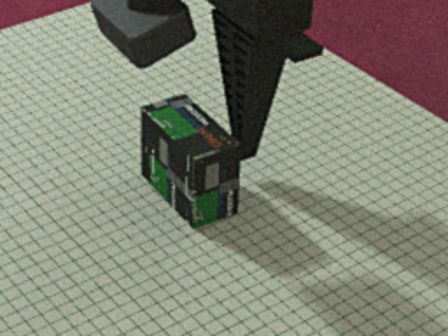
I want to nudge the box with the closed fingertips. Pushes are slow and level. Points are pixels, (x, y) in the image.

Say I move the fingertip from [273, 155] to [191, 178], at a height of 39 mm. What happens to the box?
It slides, and turns clockwise by about 45° (seen from above).
